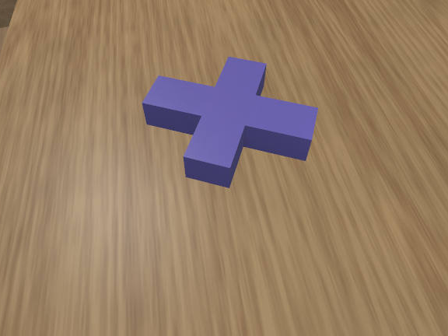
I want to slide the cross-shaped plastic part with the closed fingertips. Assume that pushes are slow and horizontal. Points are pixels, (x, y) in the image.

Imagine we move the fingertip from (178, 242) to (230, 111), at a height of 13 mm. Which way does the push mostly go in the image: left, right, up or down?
up

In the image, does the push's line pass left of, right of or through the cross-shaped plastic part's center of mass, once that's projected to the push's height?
Through it

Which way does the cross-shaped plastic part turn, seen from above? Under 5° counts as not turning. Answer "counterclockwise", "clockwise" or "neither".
neither
